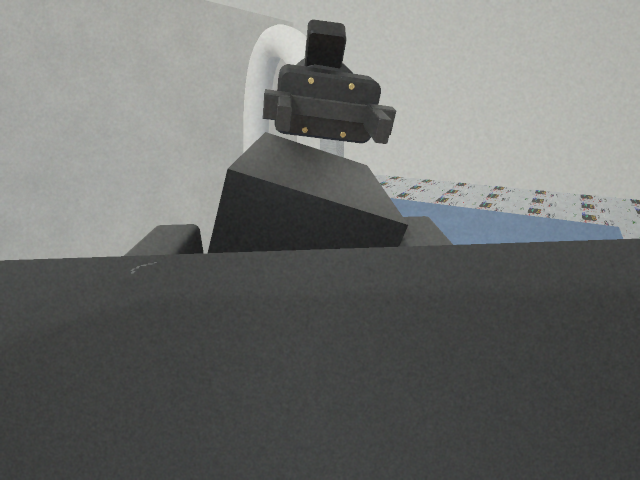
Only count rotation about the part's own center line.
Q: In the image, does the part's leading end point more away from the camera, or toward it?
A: away

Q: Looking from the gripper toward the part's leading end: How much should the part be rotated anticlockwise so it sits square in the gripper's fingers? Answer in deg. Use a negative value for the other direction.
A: +20

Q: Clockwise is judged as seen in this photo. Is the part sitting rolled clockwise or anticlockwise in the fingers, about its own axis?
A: clockwise
